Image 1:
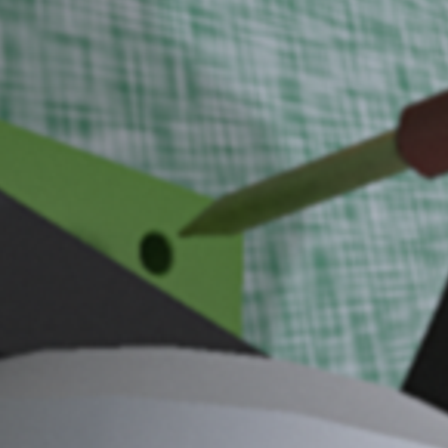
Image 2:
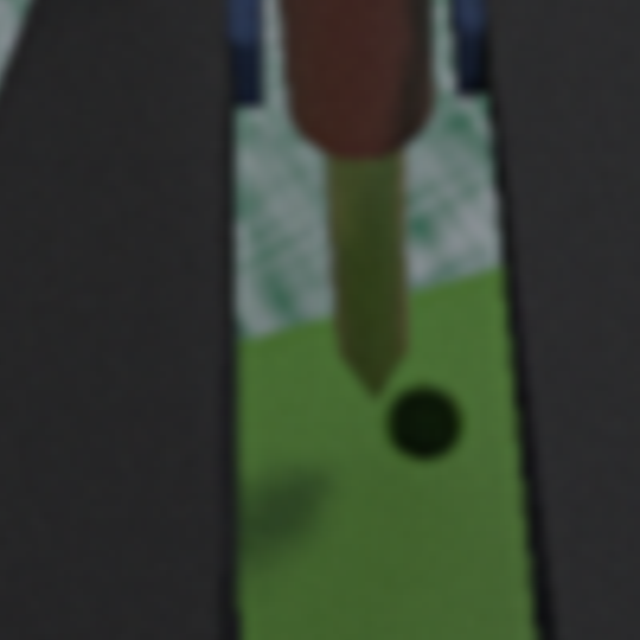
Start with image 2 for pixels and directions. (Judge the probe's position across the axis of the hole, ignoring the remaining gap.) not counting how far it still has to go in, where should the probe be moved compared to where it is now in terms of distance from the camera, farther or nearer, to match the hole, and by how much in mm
farther, 1.7 mm
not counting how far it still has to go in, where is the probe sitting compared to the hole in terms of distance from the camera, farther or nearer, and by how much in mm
nearer, 1.7 mm
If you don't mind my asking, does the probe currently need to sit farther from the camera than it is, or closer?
farther
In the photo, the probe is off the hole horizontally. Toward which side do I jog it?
The right side
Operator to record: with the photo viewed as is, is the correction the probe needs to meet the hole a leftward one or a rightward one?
Rightward
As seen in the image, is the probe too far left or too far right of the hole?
Too far left
